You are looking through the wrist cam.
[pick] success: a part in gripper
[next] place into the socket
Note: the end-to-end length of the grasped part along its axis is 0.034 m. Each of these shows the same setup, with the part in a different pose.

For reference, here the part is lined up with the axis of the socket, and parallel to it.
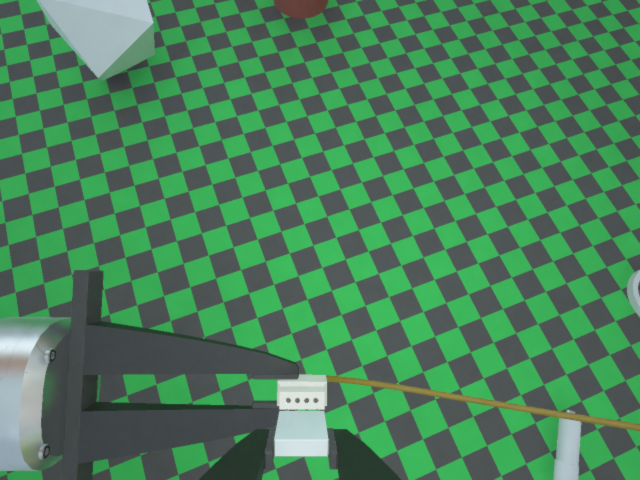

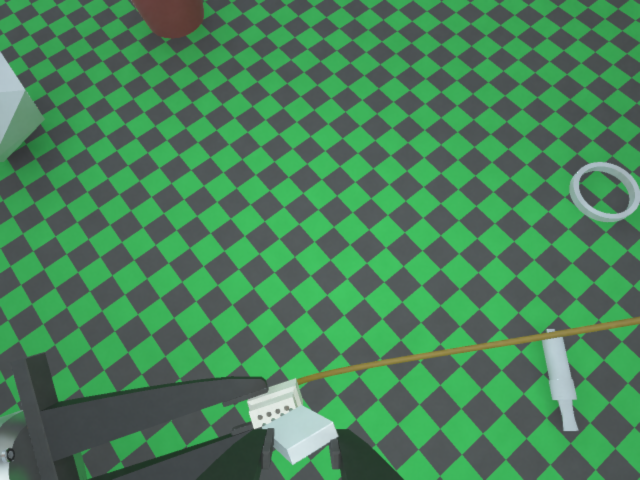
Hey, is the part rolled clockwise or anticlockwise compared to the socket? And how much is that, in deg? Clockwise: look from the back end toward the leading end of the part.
4° anticlockwise

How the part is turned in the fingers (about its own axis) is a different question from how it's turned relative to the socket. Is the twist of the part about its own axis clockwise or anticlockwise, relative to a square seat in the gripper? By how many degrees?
24° anticlockwise

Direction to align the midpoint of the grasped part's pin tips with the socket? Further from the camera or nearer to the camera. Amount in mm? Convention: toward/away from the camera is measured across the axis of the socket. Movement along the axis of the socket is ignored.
2.5 mm further

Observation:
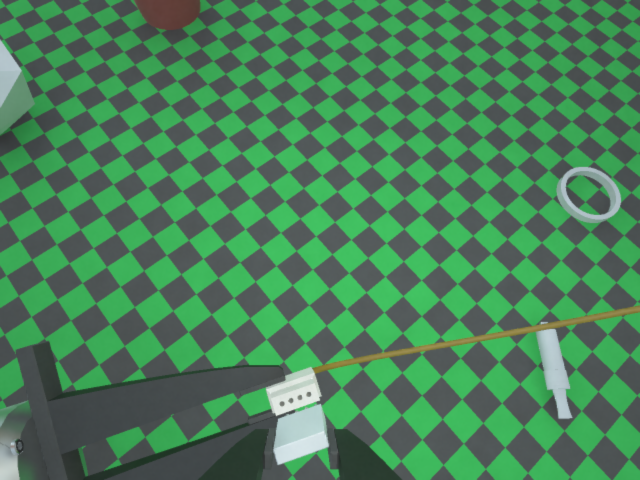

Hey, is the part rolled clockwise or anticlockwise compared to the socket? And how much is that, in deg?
1° anticlockwise

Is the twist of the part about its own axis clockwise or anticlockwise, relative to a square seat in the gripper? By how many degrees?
19° anticlockwise

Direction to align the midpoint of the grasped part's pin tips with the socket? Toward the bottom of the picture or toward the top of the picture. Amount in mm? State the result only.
1.7 mm up

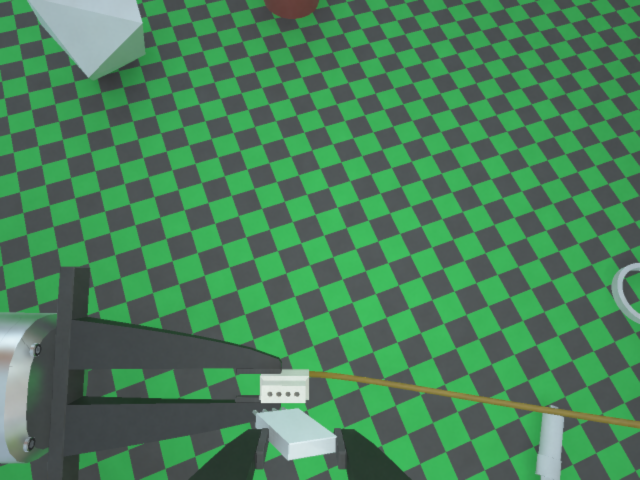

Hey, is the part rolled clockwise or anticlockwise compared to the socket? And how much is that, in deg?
2° clockwise

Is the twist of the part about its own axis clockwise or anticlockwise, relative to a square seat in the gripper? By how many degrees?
2° clockwise

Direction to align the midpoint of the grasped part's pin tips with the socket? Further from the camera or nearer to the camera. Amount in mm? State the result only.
1.5 mm nearer
